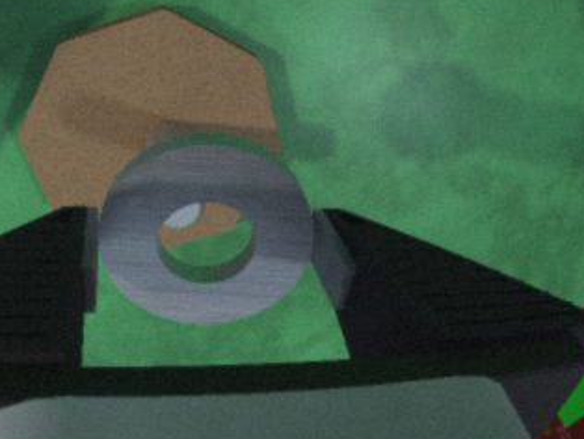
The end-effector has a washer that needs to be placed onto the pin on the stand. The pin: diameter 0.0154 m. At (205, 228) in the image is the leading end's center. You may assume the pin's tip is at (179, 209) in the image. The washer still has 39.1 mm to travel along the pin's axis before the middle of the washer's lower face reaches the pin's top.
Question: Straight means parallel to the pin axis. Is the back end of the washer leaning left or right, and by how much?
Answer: Left, 5°
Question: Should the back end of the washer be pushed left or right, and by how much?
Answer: Right, 5°
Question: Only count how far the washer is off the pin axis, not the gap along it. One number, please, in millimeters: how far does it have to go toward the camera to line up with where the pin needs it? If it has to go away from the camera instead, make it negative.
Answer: -17.6 mm
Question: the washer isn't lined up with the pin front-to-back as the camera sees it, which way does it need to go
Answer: back, away from the camera
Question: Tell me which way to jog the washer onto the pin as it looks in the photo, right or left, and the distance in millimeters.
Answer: Left, 5.1 millimeters
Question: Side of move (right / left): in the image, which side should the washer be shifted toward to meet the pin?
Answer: Left
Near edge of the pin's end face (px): (175, 191)
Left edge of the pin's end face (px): (159, 213)
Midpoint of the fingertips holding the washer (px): (206, 227)
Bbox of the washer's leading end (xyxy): [102, 132, 307, 306]
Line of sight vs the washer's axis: 34°
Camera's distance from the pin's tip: 14.6 cm
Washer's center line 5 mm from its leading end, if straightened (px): (208, 242)
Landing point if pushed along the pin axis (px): (186, 148)
